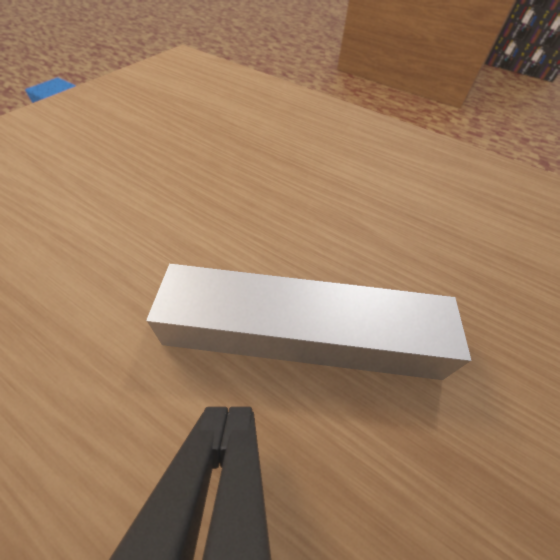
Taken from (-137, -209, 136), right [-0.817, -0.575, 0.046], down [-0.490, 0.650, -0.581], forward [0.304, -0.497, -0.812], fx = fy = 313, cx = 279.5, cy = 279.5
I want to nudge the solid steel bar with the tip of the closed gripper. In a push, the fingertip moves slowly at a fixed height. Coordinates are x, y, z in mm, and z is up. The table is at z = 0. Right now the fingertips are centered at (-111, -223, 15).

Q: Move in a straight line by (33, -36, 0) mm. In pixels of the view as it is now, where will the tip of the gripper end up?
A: (225, 301)

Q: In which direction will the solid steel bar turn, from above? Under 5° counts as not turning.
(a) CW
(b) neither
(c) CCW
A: a

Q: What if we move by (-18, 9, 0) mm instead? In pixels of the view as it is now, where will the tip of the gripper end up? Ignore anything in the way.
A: (254, 472)

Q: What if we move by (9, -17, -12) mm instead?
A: (241, 373)

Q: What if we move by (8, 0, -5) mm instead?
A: (214, 406)

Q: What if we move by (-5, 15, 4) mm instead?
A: (209, 460)

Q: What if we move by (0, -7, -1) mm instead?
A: (241, 398)
